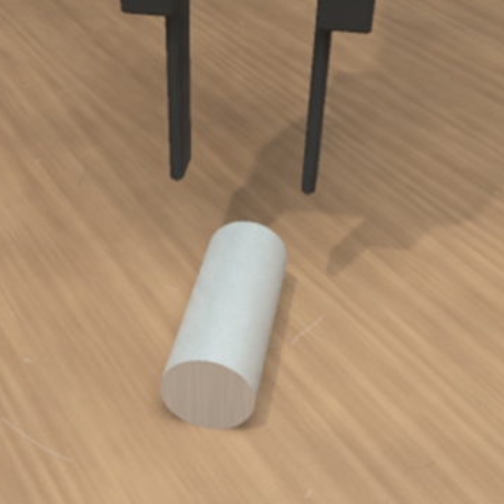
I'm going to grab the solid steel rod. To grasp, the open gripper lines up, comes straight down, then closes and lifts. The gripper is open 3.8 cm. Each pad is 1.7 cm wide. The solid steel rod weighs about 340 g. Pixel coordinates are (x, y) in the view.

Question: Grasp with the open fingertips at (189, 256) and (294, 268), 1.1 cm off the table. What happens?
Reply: It's held firmly, and lifts cleanly.
